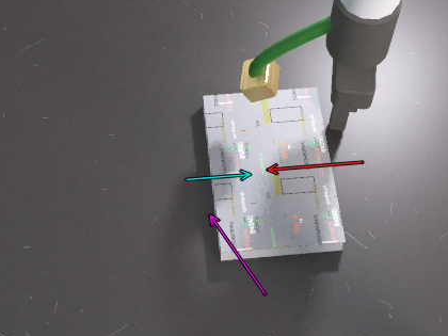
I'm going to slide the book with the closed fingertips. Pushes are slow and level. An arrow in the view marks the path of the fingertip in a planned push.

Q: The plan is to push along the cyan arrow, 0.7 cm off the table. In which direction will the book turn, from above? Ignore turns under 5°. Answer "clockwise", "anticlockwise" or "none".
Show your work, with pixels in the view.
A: The push goes from (186, 179) to (249, 174).
In the view, it goes mostly right.
The center of mass is at (270, 170).
The push's line passes through the center of mass.
Pushing right, through the center of mass, slides it with almost no turn.
Answer: none
